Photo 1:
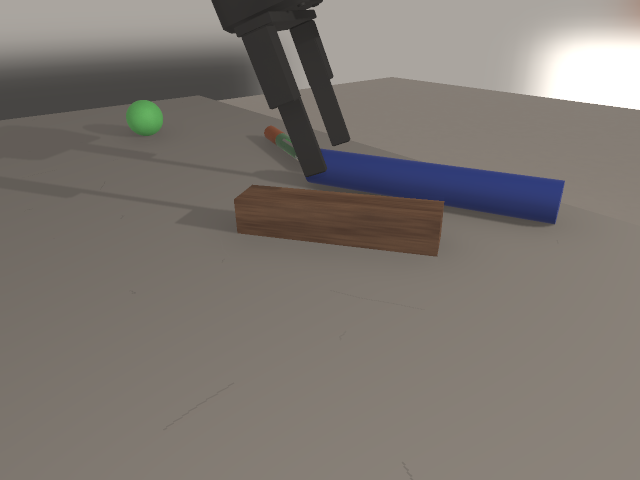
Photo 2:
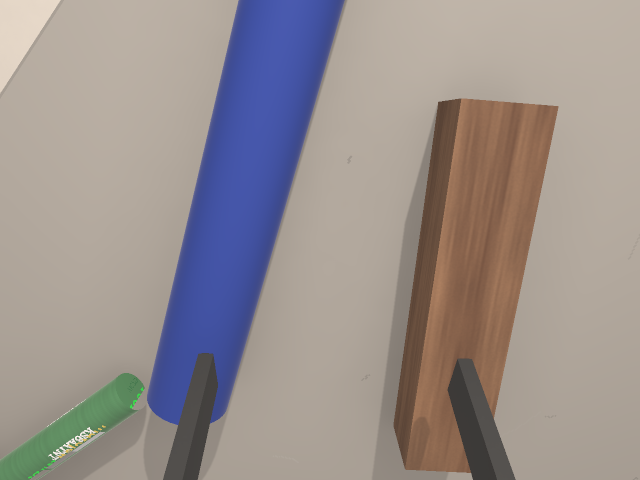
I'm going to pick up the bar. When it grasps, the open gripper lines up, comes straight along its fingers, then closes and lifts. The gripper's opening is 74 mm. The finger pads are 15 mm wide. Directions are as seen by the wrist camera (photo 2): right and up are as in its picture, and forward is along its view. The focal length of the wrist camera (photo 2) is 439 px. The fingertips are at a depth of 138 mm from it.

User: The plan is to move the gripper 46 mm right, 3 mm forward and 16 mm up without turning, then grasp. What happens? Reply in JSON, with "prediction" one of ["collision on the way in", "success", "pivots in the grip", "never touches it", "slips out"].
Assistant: {"prediction": "never touches it"}

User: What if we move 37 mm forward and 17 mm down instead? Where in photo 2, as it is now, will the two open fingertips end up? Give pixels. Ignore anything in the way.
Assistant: (238, 381) and (423, 384)

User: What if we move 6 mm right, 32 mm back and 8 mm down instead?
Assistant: (207, 439) and (514, 443)

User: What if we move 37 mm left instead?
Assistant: (99, 367) and (335, 371)

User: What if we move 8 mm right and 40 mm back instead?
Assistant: (210, 419) and (539, 424)
